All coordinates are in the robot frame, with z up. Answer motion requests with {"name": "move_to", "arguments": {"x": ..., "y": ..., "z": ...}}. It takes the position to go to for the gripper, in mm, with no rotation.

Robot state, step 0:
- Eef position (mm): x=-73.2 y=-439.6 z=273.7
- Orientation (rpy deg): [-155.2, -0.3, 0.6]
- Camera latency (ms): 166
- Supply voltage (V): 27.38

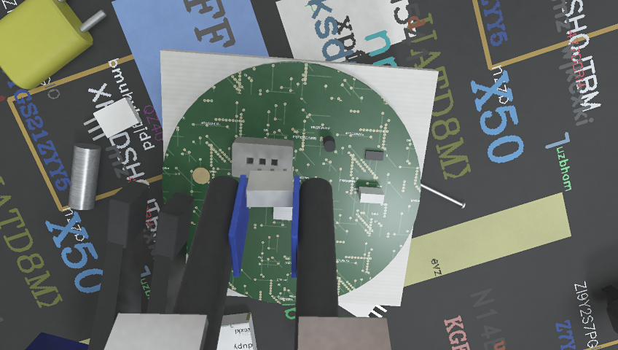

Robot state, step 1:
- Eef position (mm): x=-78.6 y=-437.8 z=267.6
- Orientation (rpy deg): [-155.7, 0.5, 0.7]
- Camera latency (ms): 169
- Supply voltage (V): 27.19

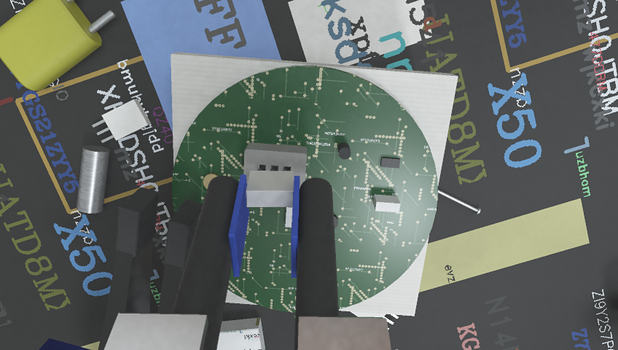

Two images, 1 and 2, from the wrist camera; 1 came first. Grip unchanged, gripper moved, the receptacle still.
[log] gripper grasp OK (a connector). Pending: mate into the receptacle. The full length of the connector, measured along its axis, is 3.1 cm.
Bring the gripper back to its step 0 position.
{"name": "move_to", "arguments": {"x": -73.2, "y": -439.6, "z": 273.7}}
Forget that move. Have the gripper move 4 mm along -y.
{"name": "move_to", "arguments": {"x": -78.6, "y": -441.8, "z": 267.6}}
